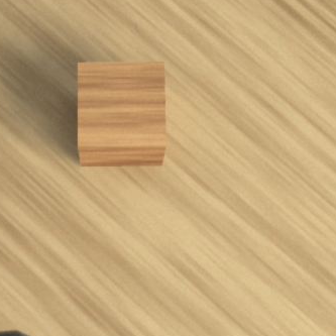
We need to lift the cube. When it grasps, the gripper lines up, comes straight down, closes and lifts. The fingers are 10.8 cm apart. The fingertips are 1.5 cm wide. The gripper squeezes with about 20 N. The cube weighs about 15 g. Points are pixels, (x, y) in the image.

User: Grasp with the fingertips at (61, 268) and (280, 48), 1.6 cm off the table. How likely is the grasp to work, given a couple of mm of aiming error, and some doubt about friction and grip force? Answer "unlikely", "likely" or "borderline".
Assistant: unlikely
